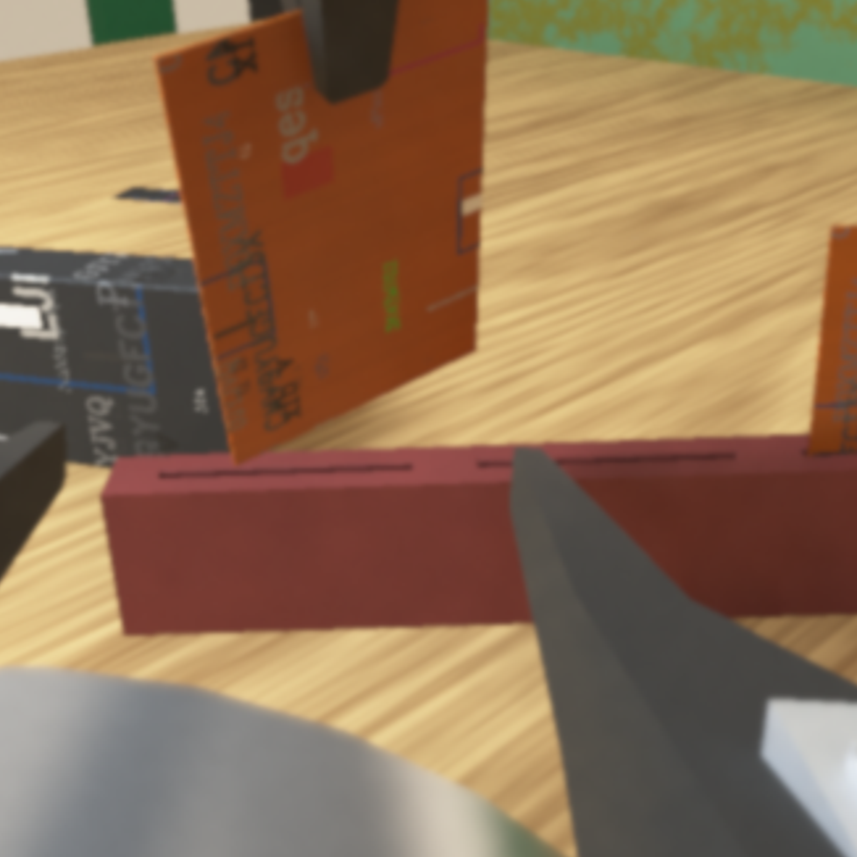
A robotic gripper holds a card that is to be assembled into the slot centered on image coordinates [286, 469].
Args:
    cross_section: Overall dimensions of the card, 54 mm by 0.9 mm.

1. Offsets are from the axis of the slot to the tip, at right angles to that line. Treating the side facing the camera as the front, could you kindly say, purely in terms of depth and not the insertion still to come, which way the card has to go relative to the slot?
Toward the back
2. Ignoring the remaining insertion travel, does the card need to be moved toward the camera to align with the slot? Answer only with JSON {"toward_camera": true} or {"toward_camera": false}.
{"toward_camera": false}
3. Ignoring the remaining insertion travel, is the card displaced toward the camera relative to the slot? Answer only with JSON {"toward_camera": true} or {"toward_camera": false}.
{"toward_camera": true}
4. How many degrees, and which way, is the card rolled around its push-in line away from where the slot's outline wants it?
32° counterclockwise.
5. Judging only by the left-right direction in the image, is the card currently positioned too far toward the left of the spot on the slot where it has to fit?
No
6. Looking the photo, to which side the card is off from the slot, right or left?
Right
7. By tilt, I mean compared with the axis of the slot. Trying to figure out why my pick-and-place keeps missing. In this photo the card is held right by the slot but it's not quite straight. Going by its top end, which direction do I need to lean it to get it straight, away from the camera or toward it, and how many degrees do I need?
Away from the camera, 21°
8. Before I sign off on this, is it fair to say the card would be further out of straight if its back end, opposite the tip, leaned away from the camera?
No
